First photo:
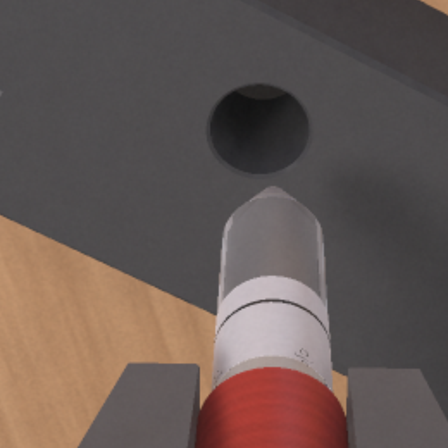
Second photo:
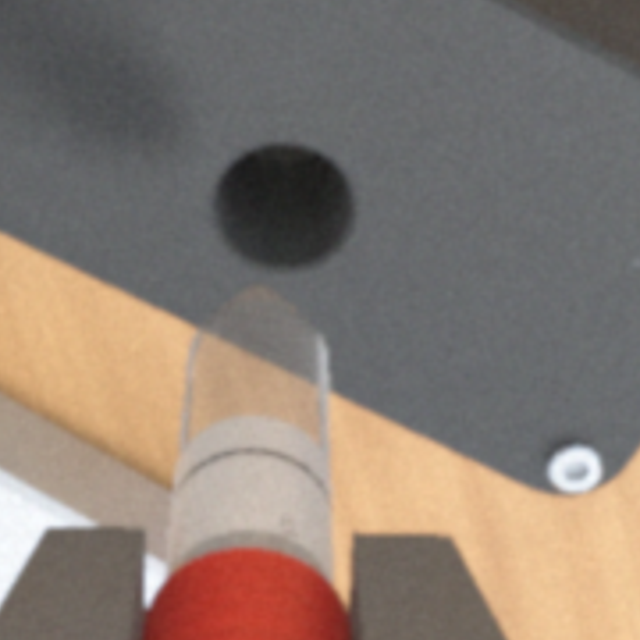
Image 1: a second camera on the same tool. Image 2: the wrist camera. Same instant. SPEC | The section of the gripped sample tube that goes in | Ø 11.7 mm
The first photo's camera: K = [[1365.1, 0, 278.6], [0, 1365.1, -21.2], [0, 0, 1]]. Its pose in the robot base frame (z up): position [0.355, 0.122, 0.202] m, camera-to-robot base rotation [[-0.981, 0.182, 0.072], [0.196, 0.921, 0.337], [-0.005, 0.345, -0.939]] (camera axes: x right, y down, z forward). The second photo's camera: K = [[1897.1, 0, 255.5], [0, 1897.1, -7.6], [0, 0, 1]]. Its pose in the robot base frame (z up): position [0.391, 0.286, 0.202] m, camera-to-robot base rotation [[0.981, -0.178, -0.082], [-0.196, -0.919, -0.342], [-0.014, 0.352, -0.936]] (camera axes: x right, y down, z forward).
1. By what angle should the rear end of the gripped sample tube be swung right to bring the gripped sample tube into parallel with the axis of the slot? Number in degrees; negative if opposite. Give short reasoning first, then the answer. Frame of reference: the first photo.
Tip at x=273, y=196
30 mm back along its center line: x=272, y=340
If it were straight, that would be at x=270, y=341
The difference has a component of 1.9 px right
At about 9.77 px/mm, that's 1.9 / 9.77 = 0.2 mm
Its rear end leans asin(0.2 / 30) = 0° that way
Answer: 0
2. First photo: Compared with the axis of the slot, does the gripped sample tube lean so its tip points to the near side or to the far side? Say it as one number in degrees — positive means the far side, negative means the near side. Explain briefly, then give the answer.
Tip at x=273, y=196
30 mm back along its center line: x=272, y=340
If it were straight, that would be at x=270, y=341
The difference has a component of 1.4 px to the near side
At about 8.28 px/mm, that's 1.4 / 8.28 = 0.2 mm
Its rear end leans asin(0.2 / 30) = 0° that way
Answer: 0
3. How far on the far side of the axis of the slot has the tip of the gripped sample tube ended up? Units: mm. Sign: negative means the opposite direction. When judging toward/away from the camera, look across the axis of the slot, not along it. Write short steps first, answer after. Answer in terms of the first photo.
The first photo: tip at x=273, y=196, slot at x=259, y=131
The second photo: tip at x=260, y=298, slot at x=282, y=208
Let g be the gap along the axis, d the offset away from the first photo's camera, and s the offset to the right in the first photo
s ≈ 2.0 mm
In the first photo it looks 7.9 mm out along the axis: 0.45 g + 0.89 d - 0.01 s = 7.9
In the second photo it looks 7.9 mm out along the axis: 0.46 g - 0.89 d - 0.03 s = 7.9
Solving: g = 17.5 mm, d = 0.1 mm
Answer: +0.1
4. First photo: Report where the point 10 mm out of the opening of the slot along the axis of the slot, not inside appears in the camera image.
x=258, y=166
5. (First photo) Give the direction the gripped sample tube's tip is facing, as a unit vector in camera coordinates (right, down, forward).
[0.00, -0.34, 0.94]
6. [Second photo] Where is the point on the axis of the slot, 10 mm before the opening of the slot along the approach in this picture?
x=282, y=258
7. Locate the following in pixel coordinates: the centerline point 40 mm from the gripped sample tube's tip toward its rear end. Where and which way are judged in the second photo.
x=248, y=593
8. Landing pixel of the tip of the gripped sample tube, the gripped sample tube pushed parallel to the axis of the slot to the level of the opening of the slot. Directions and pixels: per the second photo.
x=262, y=207
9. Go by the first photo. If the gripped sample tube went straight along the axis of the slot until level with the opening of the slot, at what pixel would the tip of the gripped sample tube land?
x=274, y=132
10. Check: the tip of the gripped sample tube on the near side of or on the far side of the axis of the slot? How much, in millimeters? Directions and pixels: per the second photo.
near side, 0.1 mm
